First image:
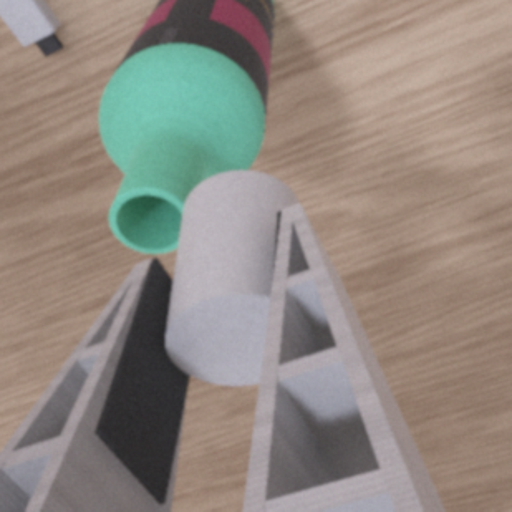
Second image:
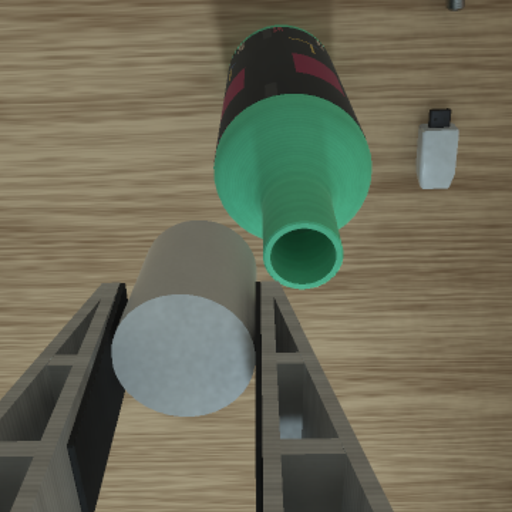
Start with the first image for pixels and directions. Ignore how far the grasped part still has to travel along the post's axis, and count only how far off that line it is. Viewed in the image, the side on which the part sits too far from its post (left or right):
Right
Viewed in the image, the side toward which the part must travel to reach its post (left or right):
Left
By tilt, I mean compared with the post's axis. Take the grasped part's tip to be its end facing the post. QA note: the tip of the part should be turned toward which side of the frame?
Right
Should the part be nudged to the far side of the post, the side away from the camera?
Yes
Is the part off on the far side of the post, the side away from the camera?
No
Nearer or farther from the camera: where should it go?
farther
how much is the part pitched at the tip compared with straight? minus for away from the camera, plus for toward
+5°
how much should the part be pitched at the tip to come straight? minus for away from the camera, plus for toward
-5°
